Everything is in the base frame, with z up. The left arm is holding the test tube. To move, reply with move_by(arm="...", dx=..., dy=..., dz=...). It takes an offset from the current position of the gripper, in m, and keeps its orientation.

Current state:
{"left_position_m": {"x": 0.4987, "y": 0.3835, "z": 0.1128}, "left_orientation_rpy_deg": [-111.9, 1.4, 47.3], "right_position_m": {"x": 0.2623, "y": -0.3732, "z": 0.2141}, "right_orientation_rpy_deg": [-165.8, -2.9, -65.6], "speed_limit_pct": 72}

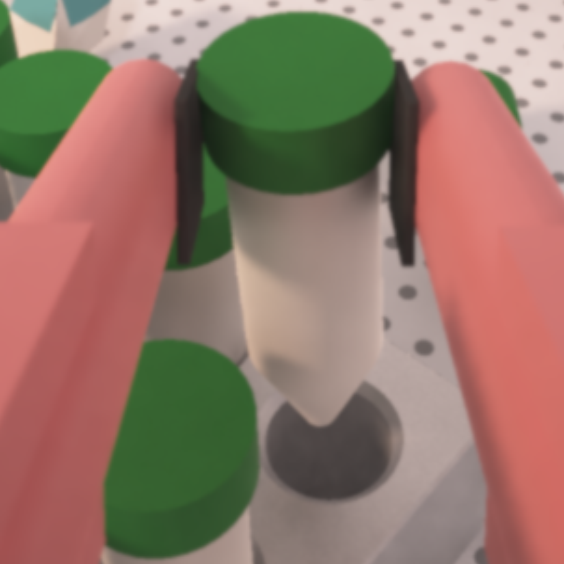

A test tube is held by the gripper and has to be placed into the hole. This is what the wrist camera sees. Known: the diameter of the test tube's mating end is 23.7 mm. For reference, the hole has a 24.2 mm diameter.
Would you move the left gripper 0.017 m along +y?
move_by(arm="left", dx=0.0000, dy=0.0170, dz=0.0000)

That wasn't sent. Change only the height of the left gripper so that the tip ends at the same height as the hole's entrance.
move_by(arm="left", dx=0.0000, dy=0.0000, dz=-0.0068)
